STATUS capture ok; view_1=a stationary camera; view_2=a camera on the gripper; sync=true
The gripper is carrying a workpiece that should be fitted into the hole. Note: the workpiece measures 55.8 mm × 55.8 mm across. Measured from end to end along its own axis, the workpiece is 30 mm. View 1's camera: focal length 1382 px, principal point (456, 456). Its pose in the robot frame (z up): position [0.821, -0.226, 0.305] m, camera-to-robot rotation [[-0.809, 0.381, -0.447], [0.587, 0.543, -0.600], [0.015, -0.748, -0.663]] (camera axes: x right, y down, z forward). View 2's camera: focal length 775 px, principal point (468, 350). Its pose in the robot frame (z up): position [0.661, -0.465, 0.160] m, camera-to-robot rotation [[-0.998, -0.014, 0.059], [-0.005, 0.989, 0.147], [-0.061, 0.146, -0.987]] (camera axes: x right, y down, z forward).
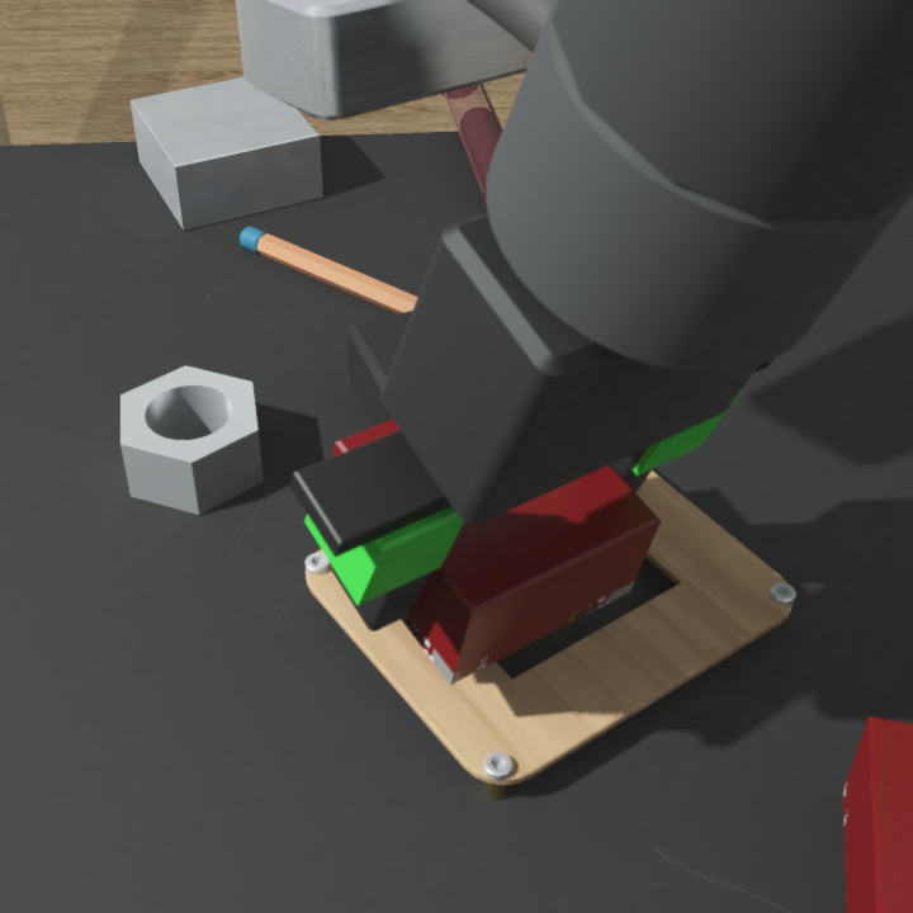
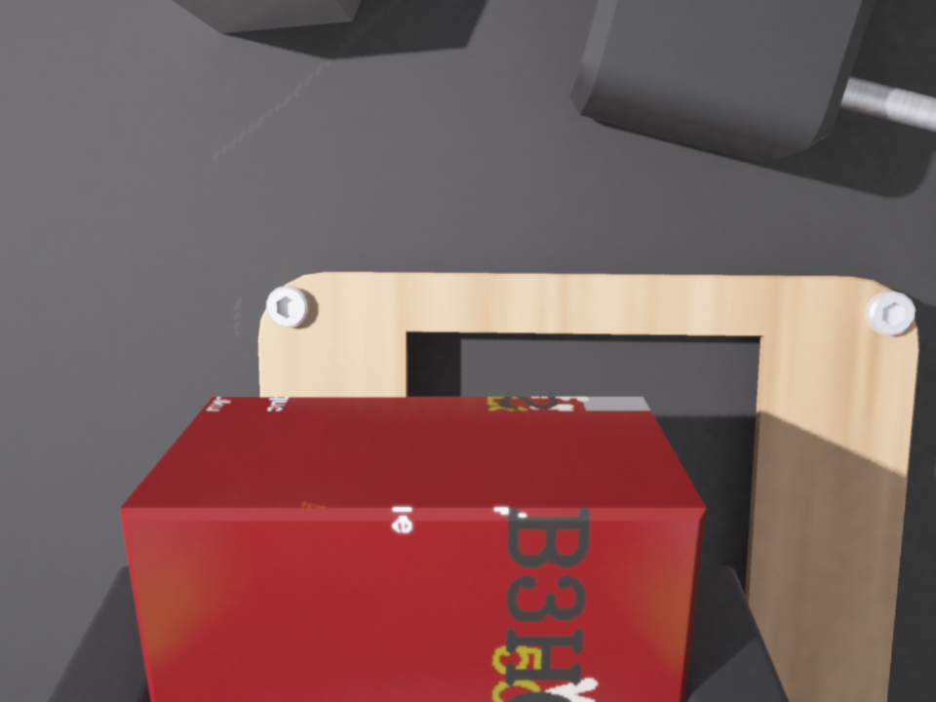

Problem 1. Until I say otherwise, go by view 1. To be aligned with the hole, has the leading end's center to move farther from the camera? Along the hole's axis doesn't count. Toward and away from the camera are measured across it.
yes
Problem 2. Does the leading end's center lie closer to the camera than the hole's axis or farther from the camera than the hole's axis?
closer
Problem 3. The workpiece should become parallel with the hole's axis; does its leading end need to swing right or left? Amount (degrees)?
right, 9°
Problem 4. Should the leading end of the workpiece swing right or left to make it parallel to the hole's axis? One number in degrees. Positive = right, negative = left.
+9
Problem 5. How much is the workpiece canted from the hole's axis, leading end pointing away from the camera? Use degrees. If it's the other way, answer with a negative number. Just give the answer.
+6
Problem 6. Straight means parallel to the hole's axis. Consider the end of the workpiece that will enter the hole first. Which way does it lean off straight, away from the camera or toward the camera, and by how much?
Away from the camera, 6°
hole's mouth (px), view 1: (531, 563)
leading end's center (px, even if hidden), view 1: (476, 556)
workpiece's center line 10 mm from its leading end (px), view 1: (483, 532)
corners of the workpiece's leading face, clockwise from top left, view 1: (327, 521), (498, 448), (624, 592), (450, 682)
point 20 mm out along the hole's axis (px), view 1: (535, 510)
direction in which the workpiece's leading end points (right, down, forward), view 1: [-0.17, 0.66, 0.73]
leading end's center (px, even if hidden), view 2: (431, 576)
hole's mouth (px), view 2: (578, 504)
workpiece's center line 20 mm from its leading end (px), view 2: (423, 677)
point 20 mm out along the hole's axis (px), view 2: (589, 554)
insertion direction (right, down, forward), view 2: [0.06, -0.15, 0.99]
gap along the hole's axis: 19 mm
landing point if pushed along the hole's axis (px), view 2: (443, 526)
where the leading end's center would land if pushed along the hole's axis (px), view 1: (474, 609)
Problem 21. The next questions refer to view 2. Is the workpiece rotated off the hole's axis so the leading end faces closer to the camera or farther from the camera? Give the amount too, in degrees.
closer, 10°
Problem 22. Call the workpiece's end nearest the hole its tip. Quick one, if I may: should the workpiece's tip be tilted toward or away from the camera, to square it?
Away
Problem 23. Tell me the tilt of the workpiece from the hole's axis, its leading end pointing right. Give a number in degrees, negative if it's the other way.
-4
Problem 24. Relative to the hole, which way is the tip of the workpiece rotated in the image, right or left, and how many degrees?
Left, 4 degrees
